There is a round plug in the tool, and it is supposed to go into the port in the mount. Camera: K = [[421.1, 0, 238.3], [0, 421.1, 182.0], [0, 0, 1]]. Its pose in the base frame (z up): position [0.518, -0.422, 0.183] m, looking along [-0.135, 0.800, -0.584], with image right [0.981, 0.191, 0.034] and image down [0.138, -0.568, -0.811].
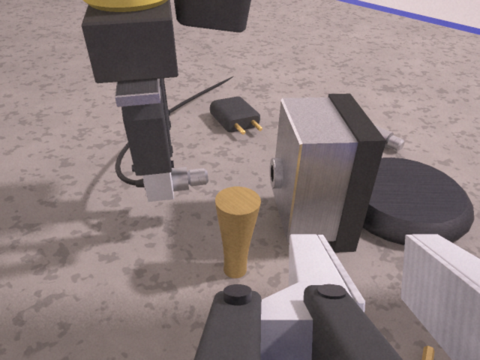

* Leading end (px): (207,176)
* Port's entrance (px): (272,173)
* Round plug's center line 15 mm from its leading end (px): (186,178)
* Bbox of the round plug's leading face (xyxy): [207, 170, 208, 181]
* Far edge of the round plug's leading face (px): (207,176)
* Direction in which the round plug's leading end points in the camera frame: [0.99, -0.11, 0.12]
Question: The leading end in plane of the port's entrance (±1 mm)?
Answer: No
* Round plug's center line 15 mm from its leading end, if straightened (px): (186,176)
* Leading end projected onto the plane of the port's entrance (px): (272,174)
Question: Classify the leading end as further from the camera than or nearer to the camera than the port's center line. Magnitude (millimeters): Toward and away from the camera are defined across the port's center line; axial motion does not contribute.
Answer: Hard to tell from this view: somewhere between 7 mm nearer and 10 mm further. A closer look or another angle would help.
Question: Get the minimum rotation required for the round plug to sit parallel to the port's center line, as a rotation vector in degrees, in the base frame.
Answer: [-1, 3, -3]
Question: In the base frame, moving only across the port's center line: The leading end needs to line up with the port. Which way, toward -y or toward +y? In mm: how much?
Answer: 1 mm +y
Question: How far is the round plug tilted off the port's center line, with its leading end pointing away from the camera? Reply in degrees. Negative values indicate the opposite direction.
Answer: 1
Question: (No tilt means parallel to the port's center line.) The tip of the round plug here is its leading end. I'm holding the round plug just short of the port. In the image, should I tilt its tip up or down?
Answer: Down
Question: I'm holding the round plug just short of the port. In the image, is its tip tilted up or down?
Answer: Up
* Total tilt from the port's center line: 5 deg
